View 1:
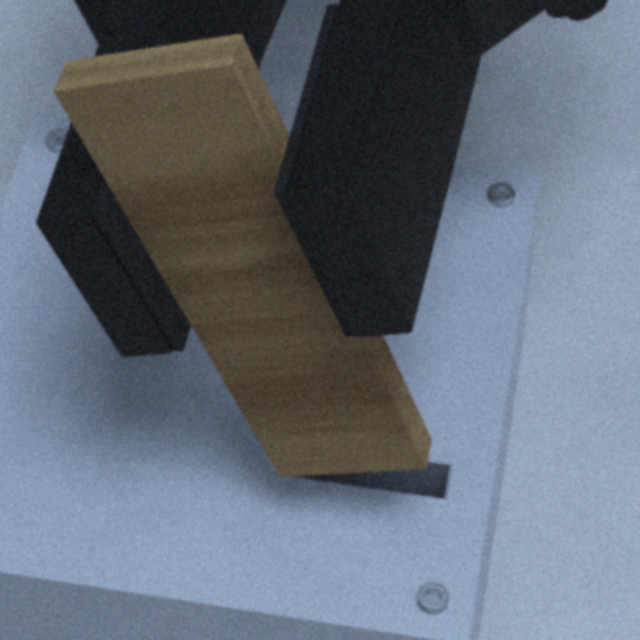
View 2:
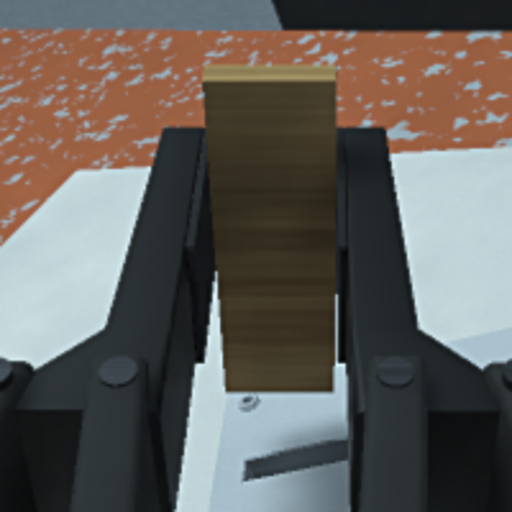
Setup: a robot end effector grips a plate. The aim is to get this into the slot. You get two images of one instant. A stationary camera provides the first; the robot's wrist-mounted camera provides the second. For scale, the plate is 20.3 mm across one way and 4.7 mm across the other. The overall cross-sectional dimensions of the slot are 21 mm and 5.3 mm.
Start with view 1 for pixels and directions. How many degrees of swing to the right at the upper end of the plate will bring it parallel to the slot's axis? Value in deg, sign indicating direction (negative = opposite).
17
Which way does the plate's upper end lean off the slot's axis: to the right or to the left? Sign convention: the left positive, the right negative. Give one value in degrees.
17
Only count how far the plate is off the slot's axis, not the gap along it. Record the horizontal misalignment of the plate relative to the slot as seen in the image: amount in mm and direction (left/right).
2.1 mm left
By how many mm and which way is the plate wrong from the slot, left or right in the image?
2.1 mm left
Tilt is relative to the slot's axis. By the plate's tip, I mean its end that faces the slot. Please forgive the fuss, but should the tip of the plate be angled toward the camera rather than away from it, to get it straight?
No
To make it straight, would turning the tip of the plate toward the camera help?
No
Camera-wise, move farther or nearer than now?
Farther
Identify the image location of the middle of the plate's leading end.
[355, 459]
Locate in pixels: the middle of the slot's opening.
[372, 469]
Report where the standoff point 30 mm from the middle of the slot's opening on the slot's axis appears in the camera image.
[367, 350]
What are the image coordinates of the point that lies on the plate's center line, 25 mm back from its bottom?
[289, 334]
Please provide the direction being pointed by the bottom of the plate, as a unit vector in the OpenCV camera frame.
[0.32, 0.64, 0.70]
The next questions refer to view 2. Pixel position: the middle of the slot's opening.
[296, 458]
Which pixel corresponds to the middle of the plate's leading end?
[280, 383]
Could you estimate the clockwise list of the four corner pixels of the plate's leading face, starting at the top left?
[226, 374], [334, 374], [334, 393], [225, 393]
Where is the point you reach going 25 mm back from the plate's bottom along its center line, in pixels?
[276, 284]
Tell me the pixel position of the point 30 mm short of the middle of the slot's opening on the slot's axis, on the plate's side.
[241, 337]
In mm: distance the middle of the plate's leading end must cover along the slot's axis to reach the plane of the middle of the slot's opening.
13.2 mm
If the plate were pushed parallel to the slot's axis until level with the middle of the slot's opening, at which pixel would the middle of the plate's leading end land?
[302, 434]
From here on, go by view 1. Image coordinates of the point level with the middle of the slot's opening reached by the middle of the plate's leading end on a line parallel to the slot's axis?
[358, 507]
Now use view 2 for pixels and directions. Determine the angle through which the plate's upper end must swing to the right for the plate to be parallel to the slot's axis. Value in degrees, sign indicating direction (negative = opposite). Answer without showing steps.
-15
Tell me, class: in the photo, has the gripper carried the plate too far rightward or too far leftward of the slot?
It has carried it too far rightward.
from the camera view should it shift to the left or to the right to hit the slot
to the left
